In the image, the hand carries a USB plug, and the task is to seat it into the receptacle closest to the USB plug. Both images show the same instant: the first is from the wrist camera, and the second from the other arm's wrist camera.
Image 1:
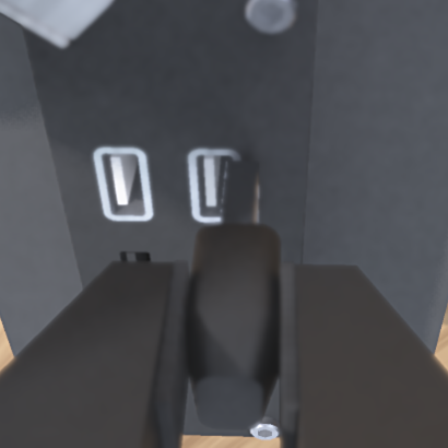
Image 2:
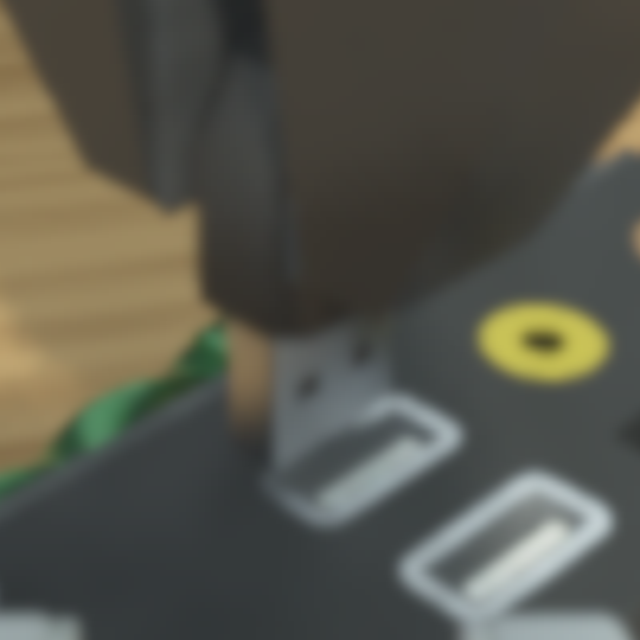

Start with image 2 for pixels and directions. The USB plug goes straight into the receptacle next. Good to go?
Not yet. Shift the USB plug 4 mm right and 2 mm toward the camera. Then push it straight in.
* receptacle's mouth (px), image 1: (215, 187)
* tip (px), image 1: (243, 190)
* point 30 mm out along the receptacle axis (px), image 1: (195, 394)
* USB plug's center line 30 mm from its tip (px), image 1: (229, 403)
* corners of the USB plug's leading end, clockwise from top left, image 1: (226, 159), (259, 159), (258, 220), (228, 219)
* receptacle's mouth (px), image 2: (361, 458)
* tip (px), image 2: (311, 422)
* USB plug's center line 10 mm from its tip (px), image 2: (312, 306)
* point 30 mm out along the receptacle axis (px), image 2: (372, 75)
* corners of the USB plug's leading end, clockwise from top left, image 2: (229, 446), (346, 374), (391, 400), (274, 474)
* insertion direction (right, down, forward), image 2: [0.00, 0.84, 0.55]
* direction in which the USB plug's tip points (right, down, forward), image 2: [0.01, 0.83, 0.56]
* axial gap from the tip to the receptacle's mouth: 2 mm
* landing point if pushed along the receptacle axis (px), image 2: (311, 439)
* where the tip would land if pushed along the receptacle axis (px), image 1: (243, 183)

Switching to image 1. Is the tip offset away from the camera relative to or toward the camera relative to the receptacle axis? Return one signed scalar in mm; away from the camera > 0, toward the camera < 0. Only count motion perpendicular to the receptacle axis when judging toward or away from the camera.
-1

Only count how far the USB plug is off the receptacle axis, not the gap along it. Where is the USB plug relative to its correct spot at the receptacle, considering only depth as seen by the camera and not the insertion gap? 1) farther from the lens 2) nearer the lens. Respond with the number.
2
